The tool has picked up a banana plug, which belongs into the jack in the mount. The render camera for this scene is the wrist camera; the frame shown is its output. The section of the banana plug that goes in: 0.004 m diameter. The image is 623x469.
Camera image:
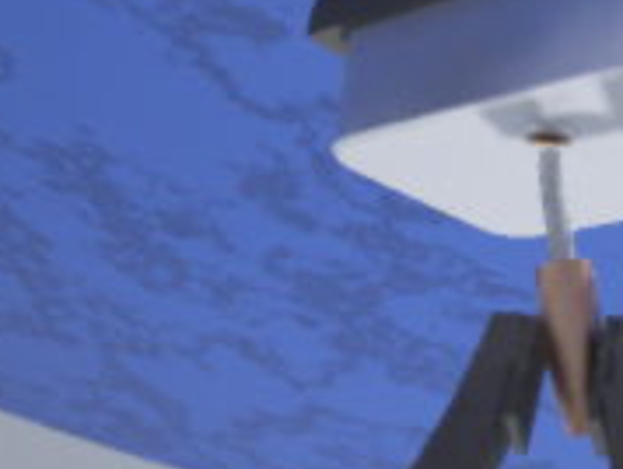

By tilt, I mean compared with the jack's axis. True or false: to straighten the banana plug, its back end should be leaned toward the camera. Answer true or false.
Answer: true
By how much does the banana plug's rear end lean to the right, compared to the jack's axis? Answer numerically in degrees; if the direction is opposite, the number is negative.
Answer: 9
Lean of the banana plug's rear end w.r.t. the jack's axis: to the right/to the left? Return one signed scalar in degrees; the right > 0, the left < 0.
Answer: 9
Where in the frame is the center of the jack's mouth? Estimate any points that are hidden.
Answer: [548, 138]
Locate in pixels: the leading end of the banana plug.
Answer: [548, 151]
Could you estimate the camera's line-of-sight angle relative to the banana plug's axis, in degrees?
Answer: 75°
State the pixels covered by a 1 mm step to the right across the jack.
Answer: 6.4
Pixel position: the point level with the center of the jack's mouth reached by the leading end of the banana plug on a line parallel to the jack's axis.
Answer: [548, 138]
